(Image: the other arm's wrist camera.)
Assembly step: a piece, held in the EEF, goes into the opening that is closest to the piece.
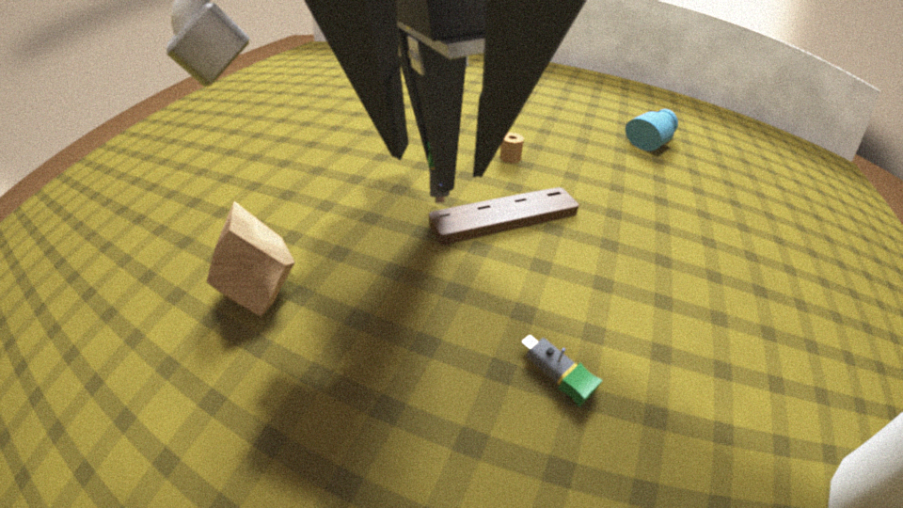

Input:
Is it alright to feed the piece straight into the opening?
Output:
No. Twist the piece 15° counterclockwise, as seen from its tail end. Move the piece 3.2 mm right and 7.6 mm to the near side. Then push it straight in.
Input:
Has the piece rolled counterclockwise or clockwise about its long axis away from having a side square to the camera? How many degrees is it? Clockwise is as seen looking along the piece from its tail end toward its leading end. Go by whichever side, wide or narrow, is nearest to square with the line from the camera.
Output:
Hard to tell from this view: probably between 14° clockwise and 28° counterclockwise. I'd look again from closer, or from another side.
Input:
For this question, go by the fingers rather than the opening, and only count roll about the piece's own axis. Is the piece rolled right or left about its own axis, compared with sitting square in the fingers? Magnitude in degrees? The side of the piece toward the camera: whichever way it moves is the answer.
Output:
Hard to tell from this view: probably between 20° left and 22° right. I'd look again from closer, or from another side.
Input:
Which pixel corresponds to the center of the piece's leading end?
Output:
(439, 202)
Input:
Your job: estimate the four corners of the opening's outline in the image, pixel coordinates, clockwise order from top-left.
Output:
(439, 215), (449, 213), (450, 215), (440, 217)
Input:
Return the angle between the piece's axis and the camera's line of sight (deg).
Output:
56
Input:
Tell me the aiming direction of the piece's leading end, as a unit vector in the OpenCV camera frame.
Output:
[-0.01, 0.75, 0.66]
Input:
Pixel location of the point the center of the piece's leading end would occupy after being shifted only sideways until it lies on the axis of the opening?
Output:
(444, 208)
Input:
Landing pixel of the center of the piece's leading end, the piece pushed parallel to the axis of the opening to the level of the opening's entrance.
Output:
(439, 208)
